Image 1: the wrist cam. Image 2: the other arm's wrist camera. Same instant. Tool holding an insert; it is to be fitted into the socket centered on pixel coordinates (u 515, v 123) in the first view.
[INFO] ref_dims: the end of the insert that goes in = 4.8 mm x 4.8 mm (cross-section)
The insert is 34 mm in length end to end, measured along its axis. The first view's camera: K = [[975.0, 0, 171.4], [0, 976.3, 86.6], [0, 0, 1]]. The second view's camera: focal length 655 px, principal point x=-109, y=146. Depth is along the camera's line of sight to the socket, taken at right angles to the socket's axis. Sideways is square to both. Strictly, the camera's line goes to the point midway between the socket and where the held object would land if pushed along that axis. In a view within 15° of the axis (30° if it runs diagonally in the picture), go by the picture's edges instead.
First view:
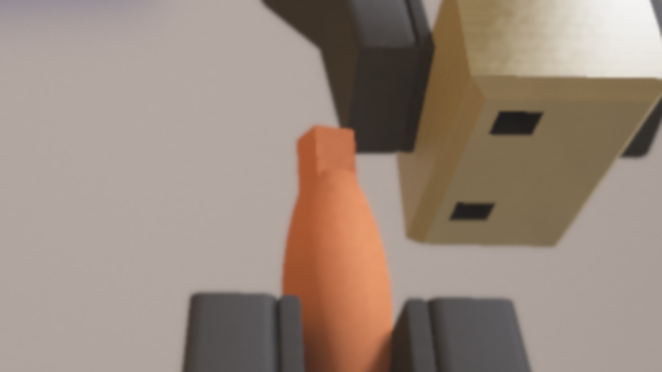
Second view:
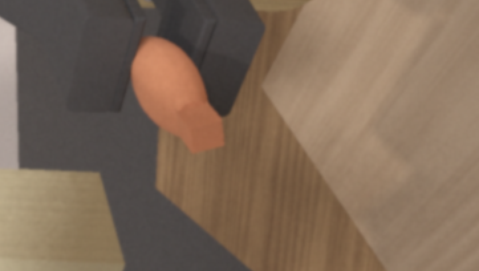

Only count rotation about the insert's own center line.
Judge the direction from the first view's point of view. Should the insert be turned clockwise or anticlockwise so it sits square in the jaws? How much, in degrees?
Anticlockwise, 20°

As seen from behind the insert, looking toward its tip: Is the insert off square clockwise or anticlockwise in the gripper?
Clockwise

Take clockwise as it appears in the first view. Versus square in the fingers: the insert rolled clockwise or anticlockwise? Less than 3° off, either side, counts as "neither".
Clockwise
